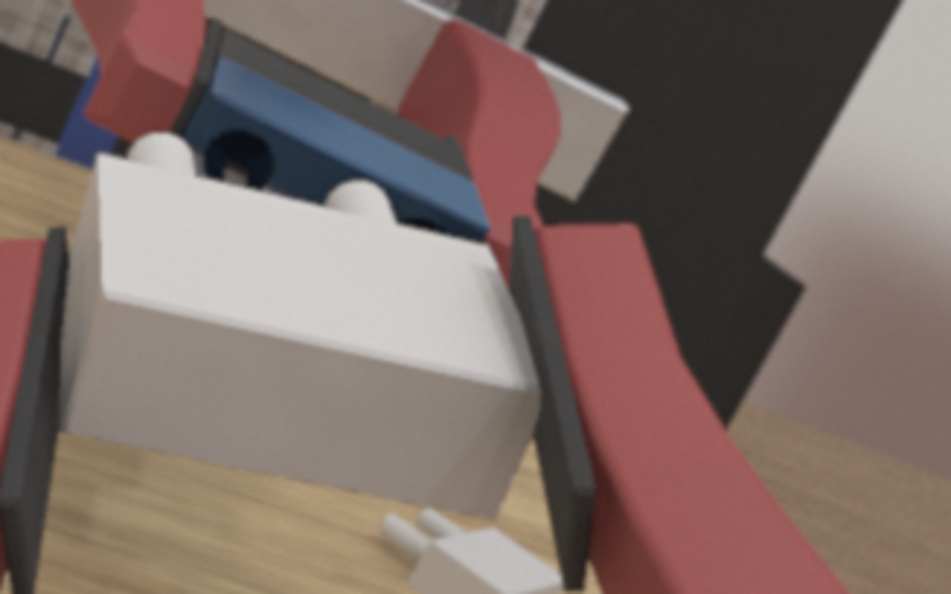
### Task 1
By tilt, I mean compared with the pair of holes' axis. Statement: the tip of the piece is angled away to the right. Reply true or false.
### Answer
false

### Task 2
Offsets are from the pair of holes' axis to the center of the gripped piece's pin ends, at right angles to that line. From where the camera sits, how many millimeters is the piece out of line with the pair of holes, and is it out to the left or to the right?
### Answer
6.2 mm, to the left

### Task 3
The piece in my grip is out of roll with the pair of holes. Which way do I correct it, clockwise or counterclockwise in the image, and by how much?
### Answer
Clockwise, by 10°.

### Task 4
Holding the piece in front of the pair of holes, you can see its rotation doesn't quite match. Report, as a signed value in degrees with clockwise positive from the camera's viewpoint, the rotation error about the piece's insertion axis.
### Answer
-10 degrees

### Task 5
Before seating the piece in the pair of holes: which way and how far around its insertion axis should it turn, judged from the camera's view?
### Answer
clockwise 10°

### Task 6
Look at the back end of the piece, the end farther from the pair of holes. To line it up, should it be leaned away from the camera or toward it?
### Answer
Toward it

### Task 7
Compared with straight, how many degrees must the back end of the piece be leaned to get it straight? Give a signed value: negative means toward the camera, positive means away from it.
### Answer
-10°

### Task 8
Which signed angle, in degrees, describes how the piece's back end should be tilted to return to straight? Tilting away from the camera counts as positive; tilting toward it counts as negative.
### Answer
-10°

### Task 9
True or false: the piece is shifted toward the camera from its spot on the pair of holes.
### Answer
True

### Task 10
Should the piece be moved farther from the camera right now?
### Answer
Yes

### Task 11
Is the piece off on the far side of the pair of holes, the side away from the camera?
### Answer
No

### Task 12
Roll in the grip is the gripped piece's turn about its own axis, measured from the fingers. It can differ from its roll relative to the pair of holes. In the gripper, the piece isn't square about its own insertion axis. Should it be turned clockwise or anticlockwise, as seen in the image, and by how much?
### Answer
anticlockwise, 19°
